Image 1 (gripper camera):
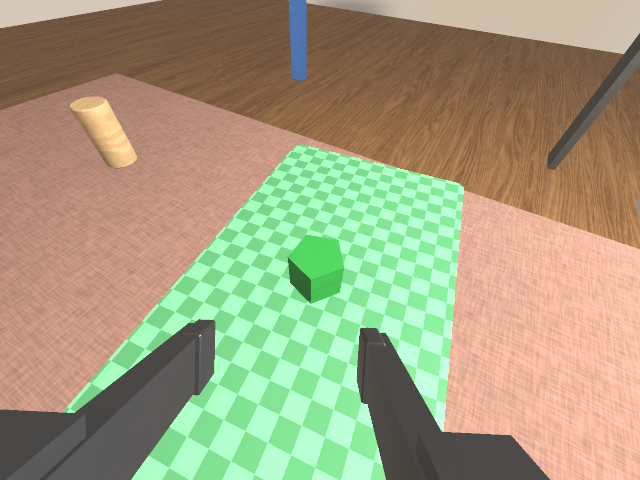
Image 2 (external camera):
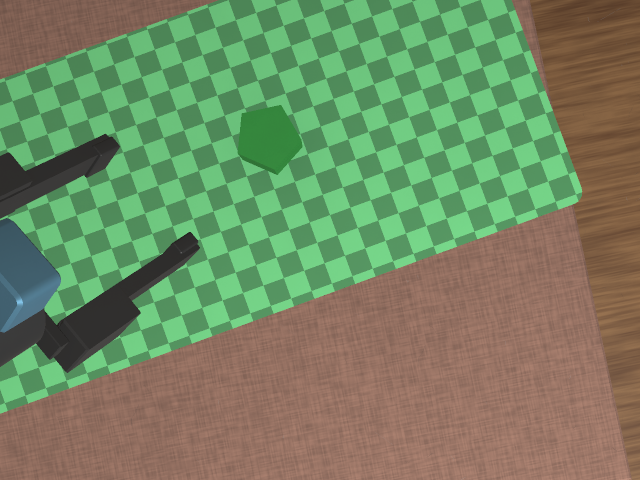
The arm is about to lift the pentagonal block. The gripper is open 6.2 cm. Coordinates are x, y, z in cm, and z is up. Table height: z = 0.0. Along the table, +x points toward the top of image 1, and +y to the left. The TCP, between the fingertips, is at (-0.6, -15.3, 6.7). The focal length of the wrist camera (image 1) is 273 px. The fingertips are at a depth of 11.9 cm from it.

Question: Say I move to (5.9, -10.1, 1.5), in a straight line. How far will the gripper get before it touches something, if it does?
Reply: All the way

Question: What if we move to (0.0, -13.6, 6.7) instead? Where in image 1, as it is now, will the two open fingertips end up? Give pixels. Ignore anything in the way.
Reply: (178, 334) and (317, 341)

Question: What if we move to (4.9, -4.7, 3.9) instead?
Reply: (78, 273) and (176, 278)

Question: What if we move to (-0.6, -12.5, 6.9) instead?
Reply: (148, 344) and (293, 351)

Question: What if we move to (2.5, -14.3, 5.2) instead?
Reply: (217, 299) and (330, 305)

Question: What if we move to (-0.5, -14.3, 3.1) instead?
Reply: (214, 369) and (329, 375)

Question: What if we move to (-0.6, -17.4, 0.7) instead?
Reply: (276, 382) and (378, 387)

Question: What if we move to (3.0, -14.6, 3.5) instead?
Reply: (232, 305) and (334, 310)

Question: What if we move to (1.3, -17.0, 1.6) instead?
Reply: (270, 346) and (370, 351)
